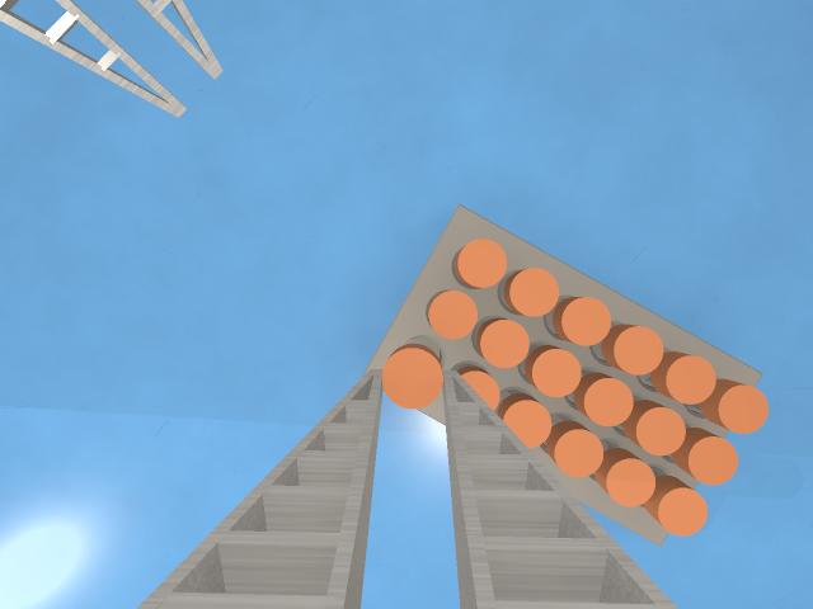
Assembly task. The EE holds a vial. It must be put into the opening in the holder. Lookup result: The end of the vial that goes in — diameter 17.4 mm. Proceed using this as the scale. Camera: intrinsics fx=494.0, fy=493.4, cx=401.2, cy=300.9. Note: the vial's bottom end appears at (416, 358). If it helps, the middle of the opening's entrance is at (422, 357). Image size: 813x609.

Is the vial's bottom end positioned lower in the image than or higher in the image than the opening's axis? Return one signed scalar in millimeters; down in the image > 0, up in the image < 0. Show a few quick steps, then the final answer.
Tip at (416, 358), opening at (422, 357)
Gap along the axis ≈ 23.1 mm
Pushed straight in, it lands at (416, 352)
Its miss has a component of 5.5 px up in the image
Scale that way ≈ 2.06 px/mm
Offset = 5.5 / 2.06 = 2.7 mm
So: -2.7
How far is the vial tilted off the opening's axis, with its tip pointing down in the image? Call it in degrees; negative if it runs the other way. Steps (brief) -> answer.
Tip at (416, 358)
30 mm back along its center line: (414, 369)
If it were straight, that would be at (416, 369)
The difference has a component of 0.2 px down in the image
At about 2.65 px/mm, that's 0.2 / 2.65 = 0.1 mm
Its rear end leans asin(0.1 / 30) = 0° that way
So: 0
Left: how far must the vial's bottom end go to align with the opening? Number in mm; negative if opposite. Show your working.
Tip at (416, 358), opening at (422, 357)
Gap along the axis ≈ 23.1 mm
Pushed straight in, it lands at (416, 352)
Its miss has a component of 6.9 px left
Scale that way ≈ 2.07 px/mm
Offset = 6.9 / 2.07 = 3.3 mm
So: -3.3
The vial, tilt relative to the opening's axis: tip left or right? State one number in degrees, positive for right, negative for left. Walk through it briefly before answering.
Tip at (416, 358)
30 mm back along its center line: (414, 369)
If it were straight, that would be at (416, 369)
The difference has a component of 2.5 px left
At about 2.66 px/mm, that's 2.5 / 2.66 = 0.9 mm
Its rear end leans asin(0.9 / 30) = 2° that way, so its tip points right
So: 2
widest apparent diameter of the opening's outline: 38 px
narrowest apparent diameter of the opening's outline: 38 px
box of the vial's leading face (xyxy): [398, 340, 433, 376]
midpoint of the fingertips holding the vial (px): (412, 376)
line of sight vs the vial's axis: 8°
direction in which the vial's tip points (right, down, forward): [0.06, -0.02, 1.00]
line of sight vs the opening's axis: 8°
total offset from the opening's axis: 4.3 mm
